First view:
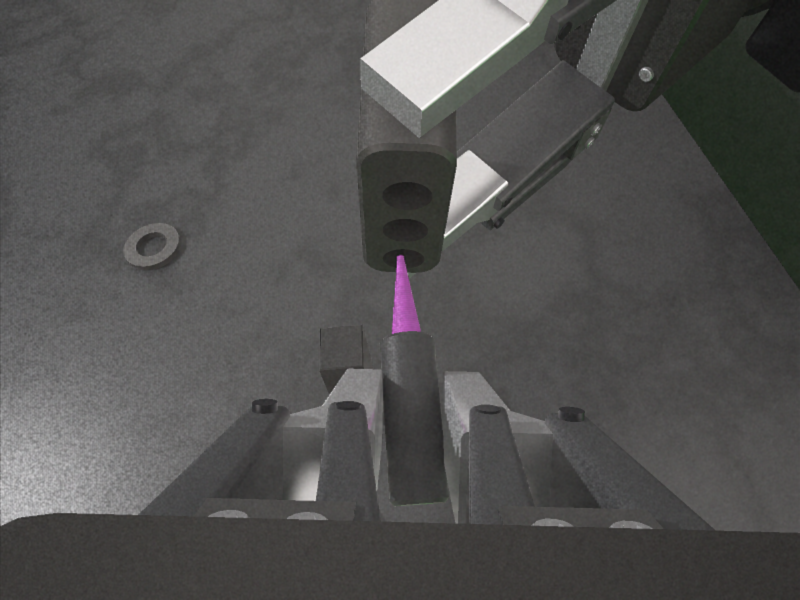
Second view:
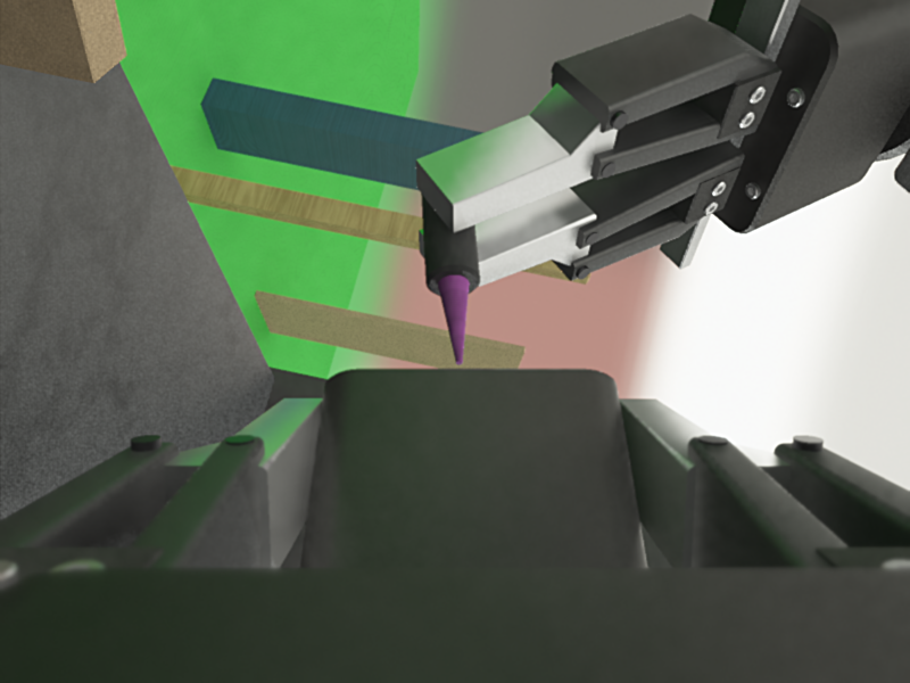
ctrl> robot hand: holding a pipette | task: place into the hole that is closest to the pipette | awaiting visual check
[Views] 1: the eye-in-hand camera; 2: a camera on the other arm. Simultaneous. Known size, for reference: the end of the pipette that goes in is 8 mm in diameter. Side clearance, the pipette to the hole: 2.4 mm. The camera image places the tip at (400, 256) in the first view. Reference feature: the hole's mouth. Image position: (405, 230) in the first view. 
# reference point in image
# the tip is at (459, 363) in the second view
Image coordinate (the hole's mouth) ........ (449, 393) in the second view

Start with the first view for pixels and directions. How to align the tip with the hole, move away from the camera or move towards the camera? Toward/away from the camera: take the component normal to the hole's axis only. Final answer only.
away
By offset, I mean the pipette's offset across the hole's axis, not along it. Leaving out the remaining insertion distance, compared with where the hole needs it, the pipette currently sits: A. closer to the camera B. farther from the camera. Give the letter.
A
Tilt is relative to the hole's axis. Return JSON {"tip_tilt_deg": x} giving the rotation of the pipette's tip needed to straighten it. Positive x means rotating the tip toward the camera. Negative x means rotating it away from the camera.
{"tip_tilt_deg": -4}
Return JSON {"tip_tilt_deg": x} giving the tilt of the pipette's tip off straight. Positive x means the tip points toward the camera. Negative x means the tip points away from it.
{"tip_tilt_deg": 4}
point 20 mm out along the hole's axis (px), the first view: (403, 295)
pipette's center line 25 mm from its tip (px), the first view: (407, 345)
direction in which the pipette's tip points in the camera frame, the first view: [-0.07, -0.94, 0.34]
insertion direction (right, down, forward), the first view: [0.02, -0.92, 0.40]
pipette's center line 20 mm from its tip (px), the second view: (454, 294)
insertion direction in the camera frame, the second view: [0.00, 0.80, -0.60]
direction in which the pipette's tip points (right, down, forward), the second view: [0.06, 0.85, -0.52]
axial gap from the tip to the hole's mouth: 9.5 mm
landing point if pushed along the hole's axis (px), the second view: (459, 396)
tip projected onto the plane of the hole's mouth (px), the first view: (401, 226)
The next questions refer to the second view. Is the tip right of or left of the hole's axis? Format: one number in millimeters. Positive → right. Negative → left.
2.2
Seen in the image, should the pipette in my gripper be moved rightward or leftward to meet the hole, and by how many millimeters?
Leftward, 2.2 mm
